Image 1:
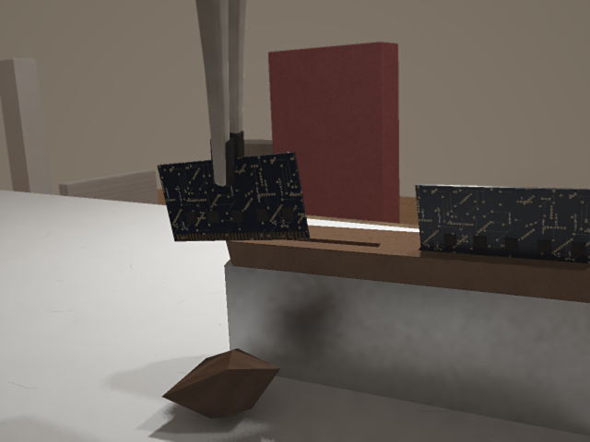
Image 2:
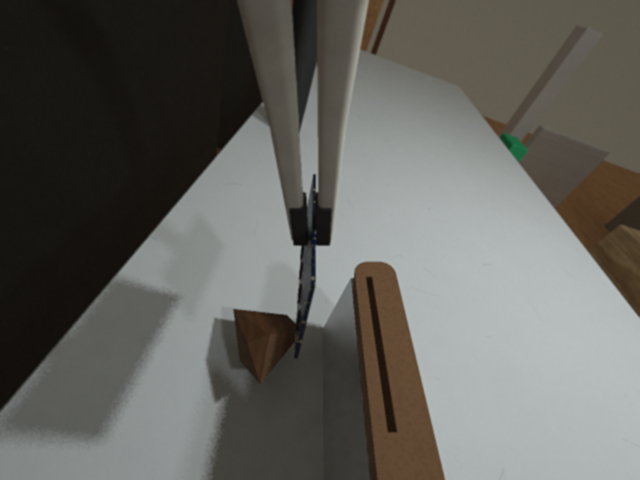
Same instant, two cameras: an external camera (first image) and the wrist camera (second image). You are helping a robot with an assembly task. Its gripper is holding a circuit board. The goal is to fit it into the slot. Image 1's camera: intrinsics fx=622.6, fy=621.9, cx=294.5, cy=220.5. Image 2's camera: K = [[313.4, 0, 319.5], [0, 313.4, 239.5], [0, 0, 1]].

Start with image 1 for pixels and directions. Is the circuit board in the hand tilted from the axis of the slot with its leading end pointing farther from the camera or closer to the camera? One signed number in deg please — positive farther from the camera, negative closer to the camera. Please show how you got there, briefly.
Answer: If it were straight, the circuit board would be seen about 63° from end-on
It's seen about 75° from end-on
Its rear end leans 75 - 63 = 12° farther from the camera, so its leading end points closer to the camera
Answer: -12
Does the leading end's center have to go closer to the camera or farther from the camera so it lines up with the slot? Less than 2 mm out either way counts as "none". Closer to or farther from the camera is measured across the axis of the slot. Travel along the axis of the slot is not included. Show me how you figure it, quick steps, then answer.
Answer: Image 1: leading end at (238, 240), slot at (308, 239)
Image 2: leading end at (300, 285), slot at (378, 339)
Let g be the gap along the axis, d the offset away from image 1's camera, and s the offset to the right in image 1
s ≈ -35.3 mm
In image 1 it looks 6.0 mm out along the axis: 0.88 g + 0.47 d + 0.03 s = 6.0
In image 2 it looks -42.0 mm across the axis (right is positive): 0.61 d + 0.79 s = -42.0
Solving: g = 20.4 mm, d = -23.1 mm
Answer: farther
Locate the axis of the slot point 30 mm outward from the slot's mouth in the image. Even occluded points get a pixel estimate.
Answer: (299, 189)
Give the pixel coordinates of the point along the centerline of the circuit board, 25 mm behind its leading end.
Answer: (228, 191)
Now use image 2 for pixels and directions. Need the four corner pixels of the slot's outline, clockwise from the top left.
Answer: (365, 276), (372, 276), (397, 432), (387, 432)
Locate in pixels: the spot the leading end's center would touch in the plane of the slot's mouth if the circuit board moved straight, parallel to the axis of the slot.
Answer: (301, 309)
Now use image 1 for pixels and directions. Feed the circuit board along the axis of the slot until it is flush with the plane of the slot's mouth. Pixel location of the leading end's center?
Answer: (246, 274)
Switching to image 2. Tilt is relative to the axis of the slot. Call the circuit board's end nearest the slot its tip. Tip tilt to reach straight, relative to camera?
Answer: 6° away from the camera.
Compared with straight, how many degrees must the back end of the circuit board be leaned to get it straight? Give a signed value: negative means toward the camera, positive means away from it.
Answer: -6°
